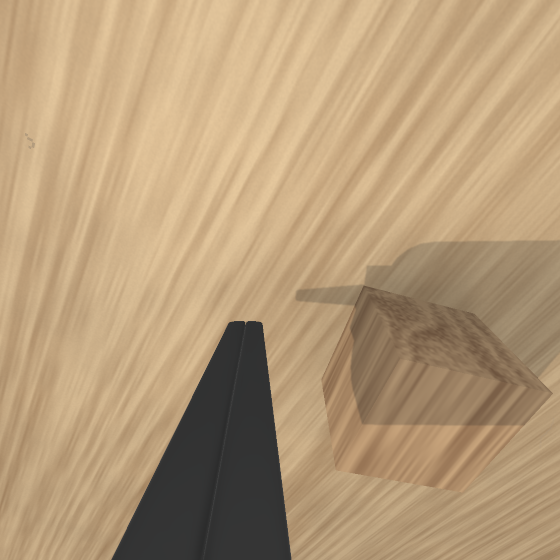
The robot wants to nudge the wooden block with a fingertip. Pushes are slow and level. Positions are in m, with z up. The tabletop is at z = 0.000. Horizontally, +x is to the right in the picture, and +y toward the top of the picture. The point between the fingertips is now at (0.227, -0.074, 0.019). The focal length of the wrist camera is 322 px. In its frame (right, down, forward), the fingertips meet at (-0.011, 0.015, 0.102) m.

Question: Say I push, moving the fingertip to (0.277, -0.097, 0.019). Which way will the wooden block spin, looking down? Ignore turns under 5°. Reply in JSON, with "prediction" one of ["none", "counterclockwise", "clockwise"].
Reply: {"prediction": "none"}

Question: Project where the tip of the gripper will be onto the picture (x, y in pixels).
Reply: (394, 378)

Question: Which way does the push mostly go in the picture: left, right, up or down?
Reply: right

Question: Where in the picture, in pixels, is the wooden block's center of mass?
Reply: (411, 385)

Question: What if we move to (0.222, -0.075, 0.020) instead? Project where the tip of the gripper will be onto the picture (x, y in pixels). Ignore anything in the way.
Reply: (231, 328)

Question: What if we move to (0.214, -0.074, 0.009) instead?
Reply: (213, 308)

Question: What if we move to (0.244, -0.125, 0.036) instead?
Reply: (300, 476)

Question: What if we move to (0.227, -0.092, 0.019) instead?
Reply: (248, 370)

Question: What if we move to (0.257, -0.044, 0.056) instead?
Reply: (397, 305)
